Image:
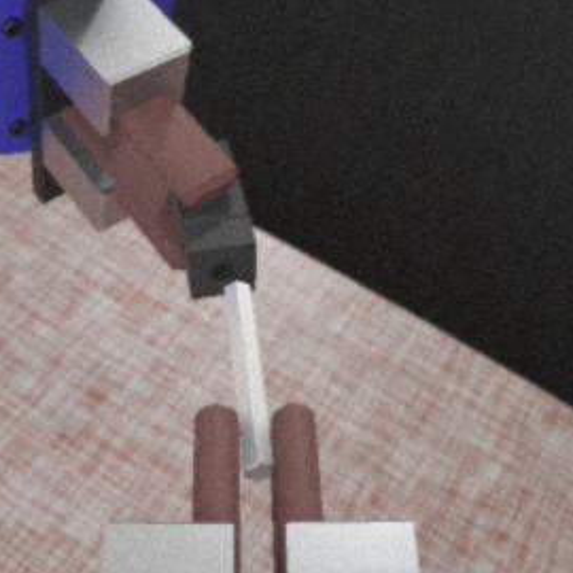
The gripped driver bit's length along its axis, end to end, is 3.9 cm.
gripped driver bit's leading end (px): (236, 290)
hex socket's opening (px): (223, 272)
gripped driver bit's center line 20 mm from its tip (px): (247, 376)
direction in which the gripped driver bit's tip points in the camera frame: [-0.05, -0.76, 0.65]
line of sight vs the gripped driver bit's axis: 44 degrees
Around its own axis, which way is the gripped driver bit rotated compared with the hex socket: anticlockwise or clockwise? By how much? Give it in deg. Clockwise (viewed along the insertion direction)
Hard to tell from this view: probably between 4 degrees clockwise and 26 degrees anticlockwise. I'd look again from closer, or from another side.
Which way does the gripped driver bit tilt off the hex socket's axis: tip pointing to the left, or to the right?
right
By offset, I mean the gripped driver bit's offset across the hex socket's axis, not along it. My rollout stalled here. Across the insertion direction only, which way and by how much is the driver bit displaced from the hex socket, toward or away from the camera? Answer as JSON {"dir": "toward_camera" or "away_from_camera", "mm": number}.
{"dir": "toward_camera", "mm": 11.1}
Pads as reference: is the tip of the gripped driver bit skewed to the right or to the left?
left
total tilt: 7 degrees
